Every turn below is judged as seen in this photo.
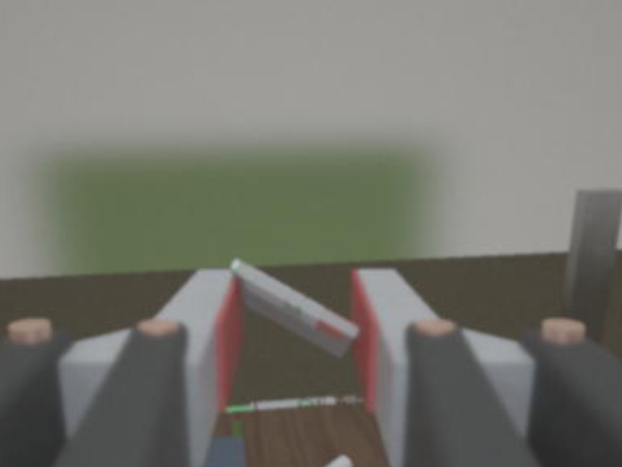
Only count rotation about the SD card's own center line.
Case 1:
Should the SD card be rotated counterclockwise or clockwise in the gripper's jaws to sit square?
Counterclockwise

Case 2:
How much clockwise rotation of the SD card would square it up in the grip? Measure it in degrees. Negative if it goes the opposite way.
-30

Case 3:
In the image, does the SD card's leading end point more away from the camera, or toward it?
Away
